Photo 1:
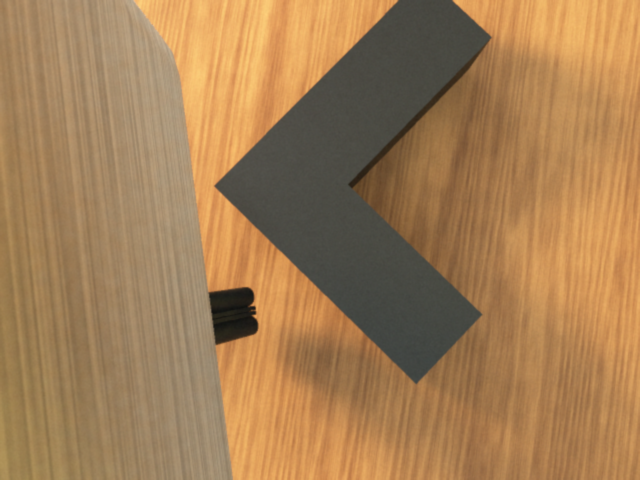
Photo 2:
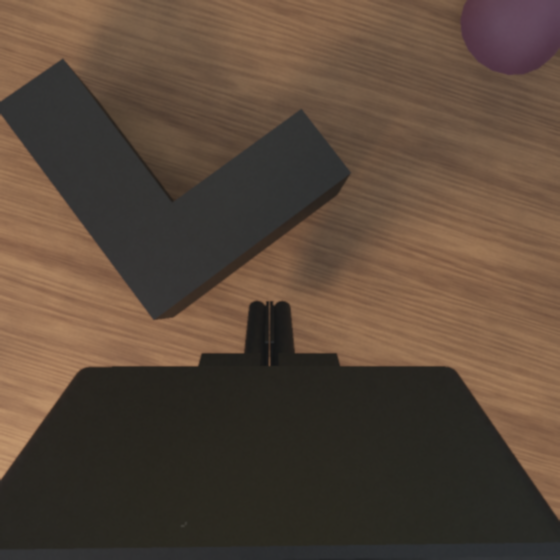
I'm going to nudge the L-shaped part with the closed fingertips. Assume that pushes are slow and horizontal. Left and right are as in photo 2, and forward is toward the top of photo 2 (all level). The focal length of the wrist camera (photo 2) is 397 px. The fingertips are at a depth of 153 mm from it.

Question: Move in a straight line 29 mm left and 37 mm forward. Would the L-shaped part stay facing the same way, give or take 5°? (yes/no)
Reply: yes

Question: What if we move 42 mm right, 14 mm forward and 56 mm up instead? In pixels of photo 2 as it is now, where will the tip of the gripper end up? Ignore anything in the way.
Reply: (437, 277)
